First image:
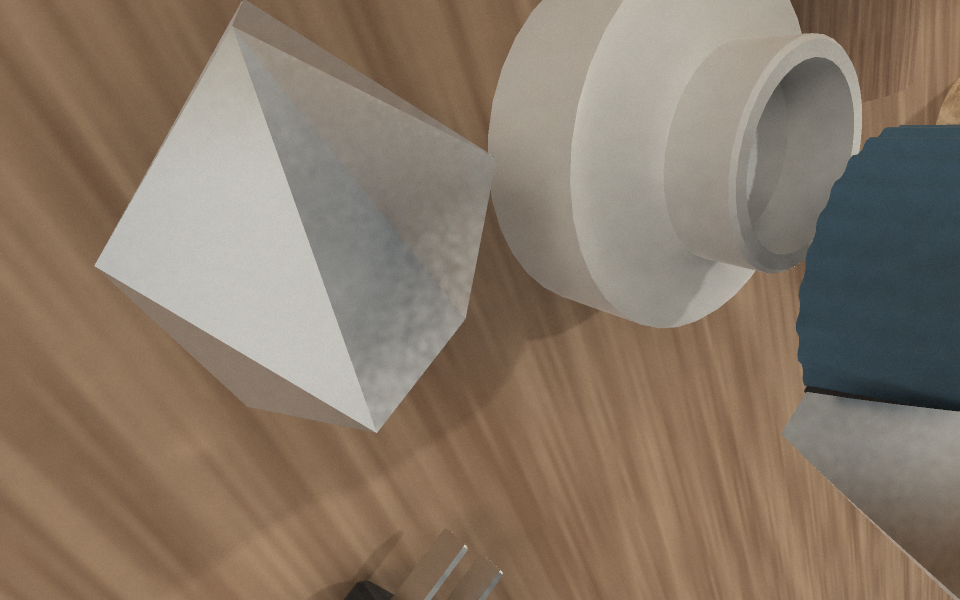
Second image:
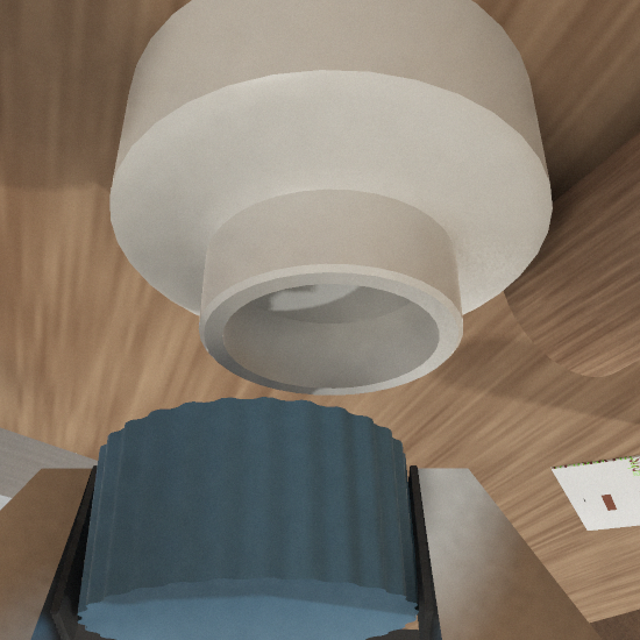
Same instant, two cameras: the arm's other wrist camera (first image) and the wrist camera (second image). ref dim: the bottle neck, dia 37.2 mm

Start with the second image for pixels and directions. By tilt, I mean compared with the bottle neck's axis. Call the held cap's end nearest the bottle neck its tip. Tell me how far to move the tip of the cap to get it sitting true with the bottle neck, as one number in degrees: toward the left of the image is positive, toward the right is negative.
-2°
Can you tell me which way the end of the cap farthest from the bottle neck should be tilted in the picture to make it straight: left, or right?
Left
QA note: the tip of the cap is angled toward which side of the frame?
Left
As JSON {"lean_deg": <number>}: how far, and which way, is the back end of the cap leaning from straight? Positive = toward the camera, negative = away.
{"lean_deg": 2}
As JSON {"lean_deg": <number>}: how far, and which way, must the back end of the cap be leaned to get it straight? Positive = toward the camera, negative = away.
{"lean_deg": -2}
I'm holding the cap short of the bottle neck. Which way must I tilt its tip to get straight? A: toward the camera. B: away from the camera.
A
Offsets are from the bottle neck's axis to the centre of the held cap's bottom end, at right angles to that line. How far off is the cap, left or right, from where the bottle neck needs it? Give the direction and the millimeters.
10 mm left
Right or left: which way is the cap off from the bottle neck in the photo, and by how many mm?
Left, 10 mm
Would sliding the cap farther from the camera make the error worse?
Yes
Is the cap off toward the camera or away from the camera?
away from the camera
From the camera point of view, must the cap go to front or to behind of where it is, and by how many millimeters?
To front, 12 mm
